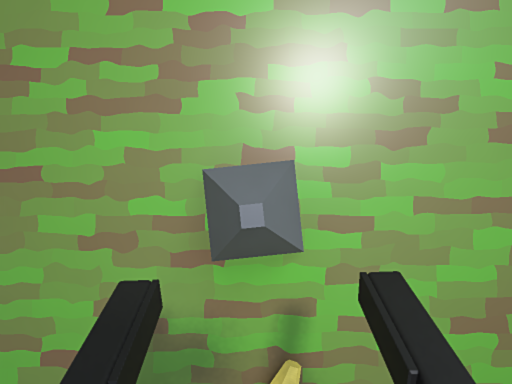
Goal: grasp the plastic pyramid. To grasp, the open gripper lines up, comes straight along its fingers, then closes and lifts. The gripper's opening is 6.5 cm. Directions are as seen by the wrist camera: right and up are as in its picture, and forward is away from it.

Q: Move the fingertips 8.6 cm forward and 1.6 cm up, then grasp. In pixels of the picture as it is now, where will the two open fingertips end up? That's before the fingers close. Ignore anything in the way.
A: (199, 222) and (316, 218)

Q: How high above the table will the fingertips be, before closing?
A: 1.9 cm

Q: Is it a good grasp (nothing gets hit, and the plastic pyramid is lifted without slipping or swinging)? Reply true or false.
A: true
